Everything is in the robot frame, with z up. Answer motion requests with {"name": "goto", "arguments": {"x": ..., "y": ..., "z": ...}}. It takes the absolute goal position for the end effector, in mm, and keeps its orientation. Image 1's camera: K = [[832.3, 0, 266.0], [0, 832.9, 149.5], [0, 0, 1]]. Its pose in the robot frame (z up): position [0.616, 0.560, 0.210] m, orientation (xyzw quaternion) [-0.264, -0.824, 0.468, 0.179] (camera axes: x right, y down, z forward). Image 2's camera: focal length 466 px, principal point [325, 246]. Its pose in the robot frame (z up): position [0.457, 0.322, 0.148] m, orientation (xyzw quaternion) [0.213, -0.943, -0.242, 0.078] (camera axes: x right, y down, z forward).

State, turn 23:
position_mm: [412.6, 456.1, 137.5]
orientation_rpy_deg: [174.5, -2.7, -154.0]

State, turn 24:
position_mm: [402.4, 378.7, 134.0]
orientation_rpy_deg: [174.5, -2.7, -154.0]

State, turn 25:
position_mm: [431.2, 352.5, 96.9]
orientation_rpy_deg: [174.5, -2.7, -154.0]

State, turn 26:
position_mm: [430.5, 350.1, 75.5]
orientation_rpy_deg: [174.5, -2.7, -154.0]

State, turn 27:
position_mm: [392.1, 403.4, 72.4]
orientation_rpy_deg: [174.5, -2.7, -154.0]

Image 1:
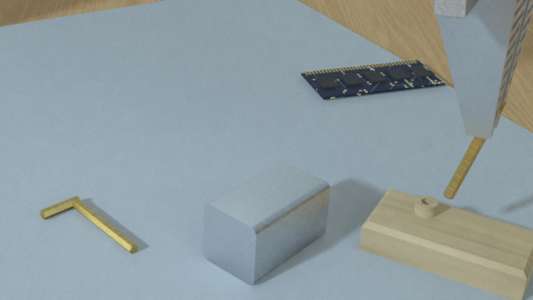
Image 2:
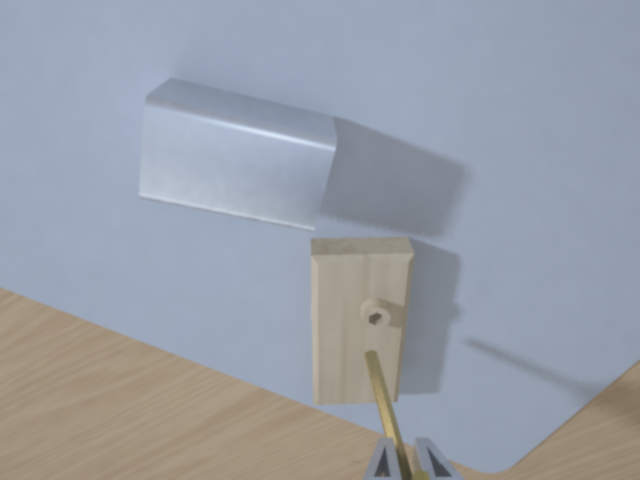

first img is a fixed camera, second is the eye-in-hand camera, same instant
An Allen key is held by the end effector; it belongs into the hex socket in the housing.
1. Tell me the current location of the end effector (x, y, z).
[392.1, 403.4, 72.4]
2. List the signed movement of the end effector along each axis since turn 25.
[-39.1, 50.9, -24.5]
